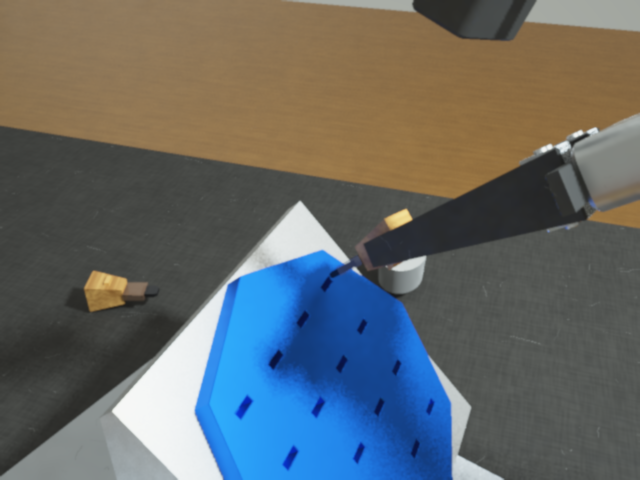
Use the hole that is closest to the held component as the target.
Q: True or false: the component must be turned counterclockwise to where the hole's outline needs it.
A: True
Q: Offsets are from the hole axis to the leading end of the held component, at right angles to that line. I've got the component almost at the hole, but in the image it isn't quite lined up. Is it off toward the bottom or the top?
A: top
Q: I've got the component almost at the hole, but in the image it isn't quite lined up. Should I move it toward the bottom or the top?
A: bottom
